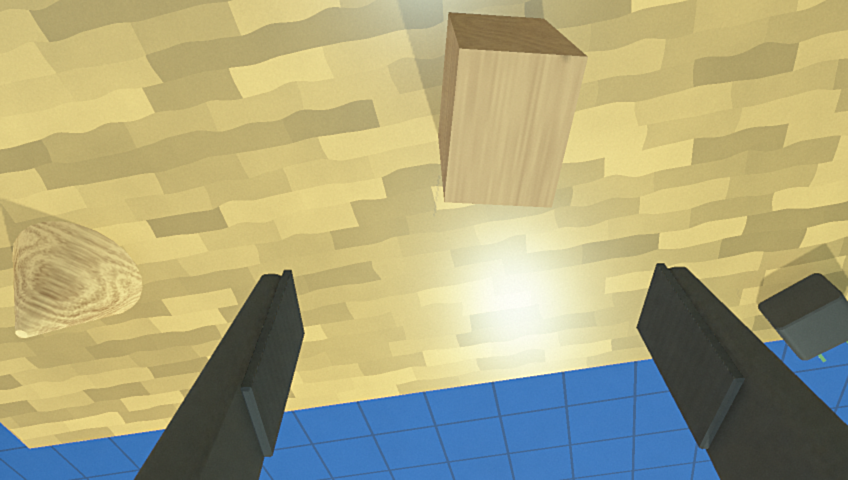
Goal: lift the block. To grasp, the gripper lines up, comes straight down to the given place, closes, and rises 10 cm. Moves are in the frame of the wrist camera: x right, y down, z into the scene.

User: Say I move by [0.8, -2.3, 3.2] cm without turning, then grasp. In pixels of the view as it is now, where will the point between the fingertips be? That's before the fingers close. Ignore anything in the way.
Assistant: [490, 199]

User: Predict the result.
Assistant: The fingers miss it, and close on air.

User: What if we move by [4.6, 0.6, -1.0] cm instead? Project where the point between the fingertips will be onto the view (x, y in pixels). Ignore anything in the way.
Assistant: [726, 336]
